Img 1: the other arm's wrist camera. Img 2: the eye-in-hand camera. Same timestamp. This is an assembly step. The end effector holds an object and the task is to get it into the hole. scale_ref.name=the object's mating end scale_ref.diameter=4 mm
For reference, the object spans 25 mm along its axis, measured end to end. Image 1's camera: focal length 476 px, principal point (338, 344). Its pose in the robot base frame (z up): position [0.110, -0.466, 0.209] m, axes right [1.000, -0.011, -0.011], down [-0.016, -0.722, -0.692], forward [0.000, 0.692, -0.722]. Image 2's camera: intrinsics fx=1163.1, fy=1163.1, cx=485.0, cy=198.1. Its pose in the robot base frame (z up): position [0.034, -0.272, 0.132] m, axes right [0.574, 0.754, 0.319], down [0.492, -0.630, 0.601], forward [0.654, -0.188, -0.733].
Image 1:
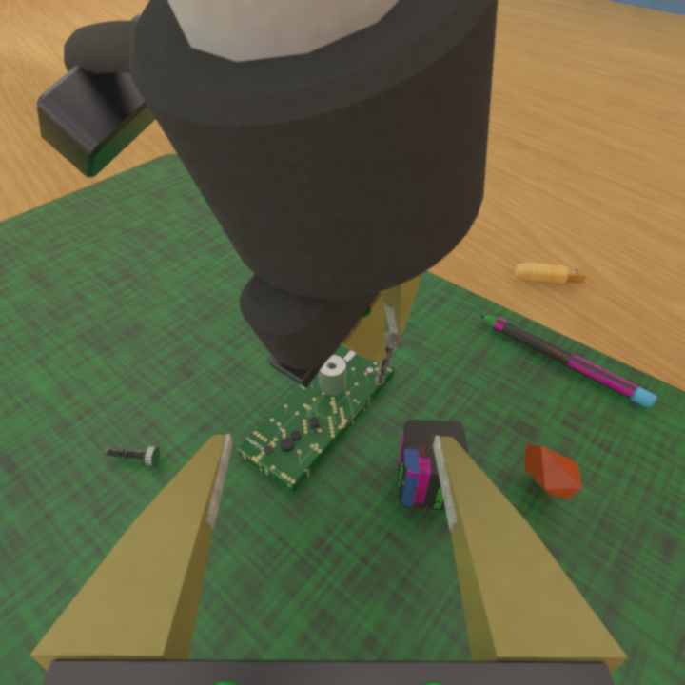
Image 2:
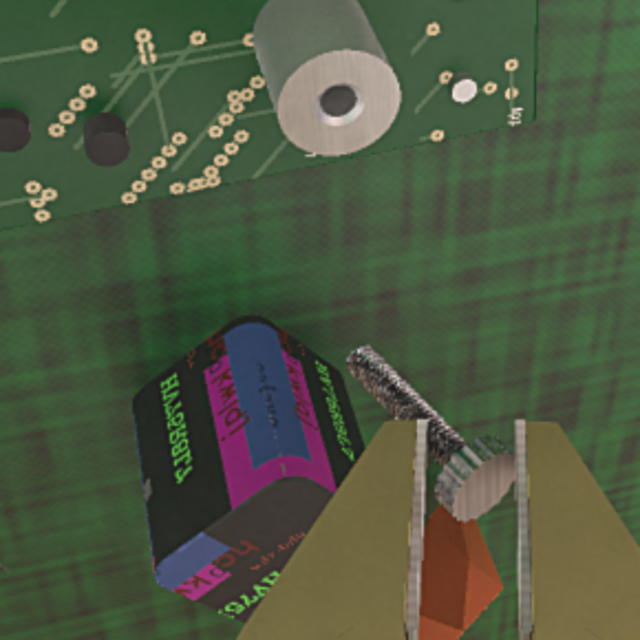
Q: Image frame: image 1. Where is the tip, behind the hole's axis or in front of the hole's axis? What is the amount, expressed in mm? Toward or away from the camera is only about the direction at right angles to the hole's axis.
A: 19.2 mm in front
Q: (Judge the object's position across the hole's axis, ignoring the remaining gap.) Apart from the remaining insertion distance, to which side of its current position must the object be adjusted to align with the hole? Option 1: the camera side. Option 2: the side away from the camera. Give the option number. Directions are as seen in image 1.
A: 2
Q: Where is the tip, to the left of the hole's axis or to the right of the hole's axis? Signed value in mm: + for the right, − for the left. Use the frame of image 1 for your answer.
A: 23.4
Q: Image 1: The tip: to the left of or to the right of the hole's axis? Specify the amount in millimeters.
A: 23.4 mm right
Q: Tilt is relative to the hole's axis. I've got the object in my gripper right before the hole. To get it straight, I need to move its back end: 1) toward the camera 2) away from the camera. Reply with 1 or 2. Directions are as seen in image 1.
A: 1
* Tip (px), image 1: (379, 381)
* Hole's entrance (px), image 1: (332, 365)
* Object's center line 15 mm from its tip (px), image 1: (387, 355)
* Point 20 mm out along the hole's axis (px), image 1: (331, 338)
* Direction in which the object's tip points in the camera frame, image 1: [-0.21, 0.85, 0.49]
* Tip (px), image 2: (359, 357)
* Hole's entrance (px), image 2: (339, 104)
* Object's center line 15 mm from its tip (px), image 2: (433, 433)
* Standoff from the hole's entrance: 10.6 mm
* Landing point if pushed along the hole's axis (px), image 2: (339, 300)
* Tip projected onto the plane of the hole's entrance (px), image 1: (377, 395)
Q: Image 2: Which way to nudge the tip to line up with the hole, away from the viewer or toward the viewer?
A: Toward
